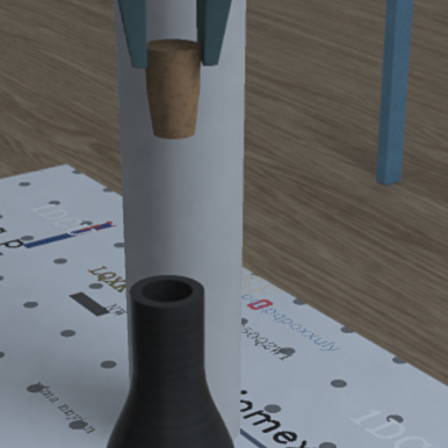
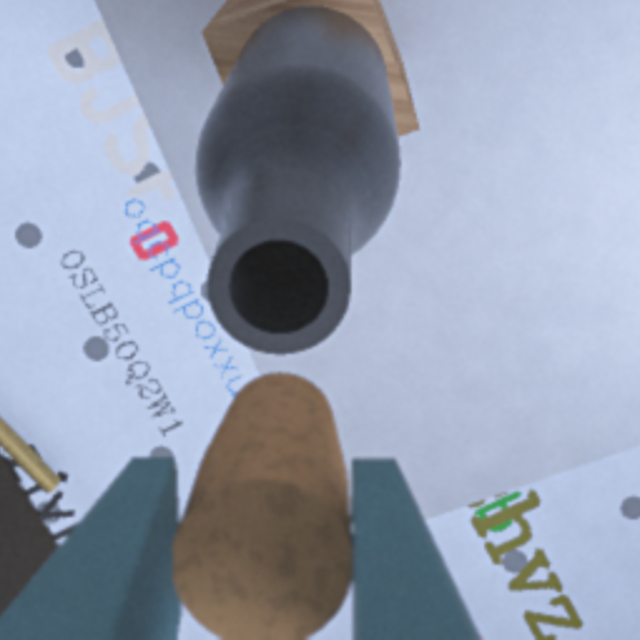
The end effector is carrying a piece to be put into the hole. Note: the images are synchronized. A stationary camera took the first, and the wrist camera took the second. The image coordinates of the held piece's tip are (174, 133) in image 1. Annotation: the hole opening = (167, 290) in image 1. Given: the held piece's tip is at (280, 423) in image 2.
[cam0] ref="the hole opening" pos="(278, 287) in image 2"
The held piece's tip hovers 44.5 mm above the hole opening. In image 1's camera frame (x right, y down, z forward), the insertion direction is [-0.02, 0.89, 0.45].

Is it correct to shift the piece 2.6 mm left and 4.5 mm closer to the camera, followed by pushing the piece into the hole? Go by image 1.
No. Swing the piece's tail end 3° closer to the camera, pivoting on its leading end. Then make that move, and push it straight in.

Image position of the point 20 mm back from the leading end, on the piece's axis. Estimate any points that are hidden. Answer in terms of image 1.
(172, 58)

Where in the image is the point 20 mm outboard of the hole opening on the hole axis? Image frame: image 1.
(165, 224)

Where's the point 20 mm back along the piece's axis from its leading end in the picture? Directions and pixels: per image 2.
(265, 538)

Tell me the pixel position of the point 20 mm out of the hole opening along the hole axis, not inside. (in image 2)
(268, 351)

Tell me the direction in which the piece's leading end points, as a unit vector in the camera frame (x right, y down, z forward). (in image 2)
[0.02, -0.13, 0.99]

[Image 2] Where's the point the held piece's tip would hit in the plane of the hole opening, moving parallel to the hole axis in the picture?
(299, 259)

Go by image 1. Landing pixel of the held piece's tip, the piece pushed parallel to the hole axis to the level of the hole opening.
(176, 283)
